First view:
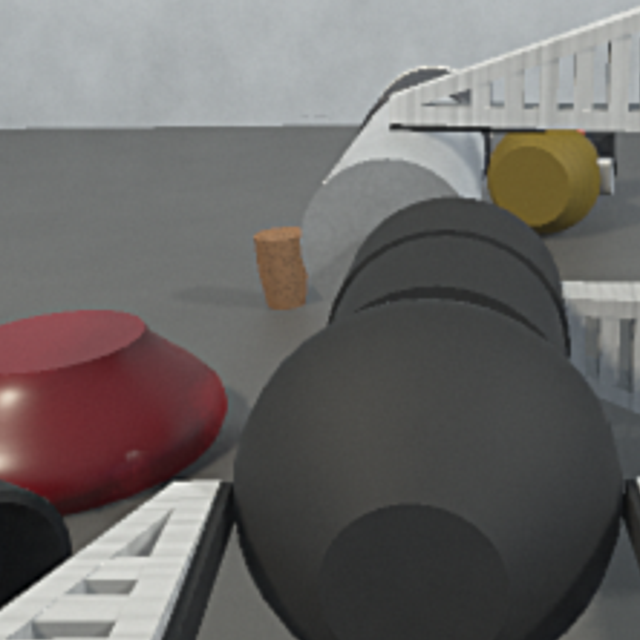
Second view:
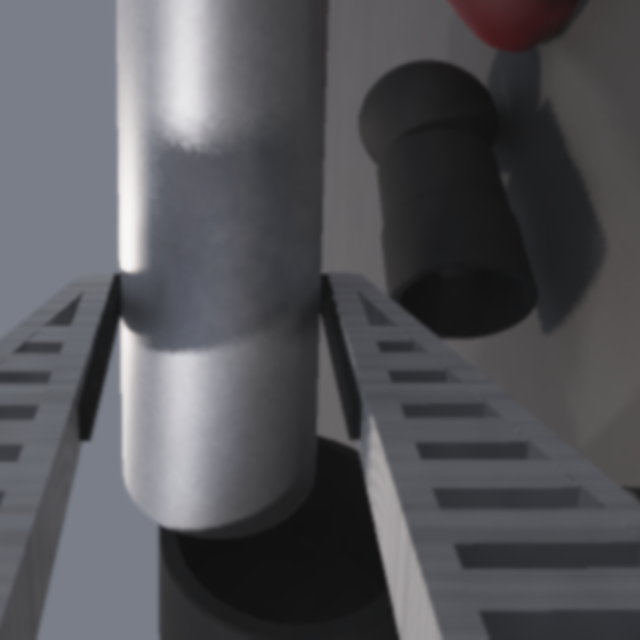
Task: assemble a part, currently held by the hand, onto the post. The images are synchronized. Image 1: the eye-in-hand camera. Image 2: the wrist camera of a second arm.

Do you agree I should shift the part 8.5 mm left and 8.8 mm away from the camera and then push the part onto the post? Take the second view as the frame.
Yes. It's already straight, so go ahead.
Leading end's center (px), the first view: (454, 301)
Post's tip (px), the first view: (388, 244)
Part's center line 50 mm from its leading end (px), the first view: (428, 481)
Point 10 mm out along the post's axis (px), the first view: (379, 266)
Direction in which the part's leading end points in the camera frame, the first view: [0.05, -0.21, 0.98]
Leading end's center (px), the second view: (289, 517)
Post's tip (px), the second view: (220, 460)
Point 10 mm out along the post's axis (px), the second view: (219, 529)
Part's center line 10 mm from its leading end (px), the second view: (287, 593)
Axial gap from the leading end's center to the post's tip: 0.2 mm
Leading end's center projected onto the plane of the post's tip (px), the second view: (289, 516)
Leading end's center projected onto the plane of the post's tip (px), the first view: (454, 300)
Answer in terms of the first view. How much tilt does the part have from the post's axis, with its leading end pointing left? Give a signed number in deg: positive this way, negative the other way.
0
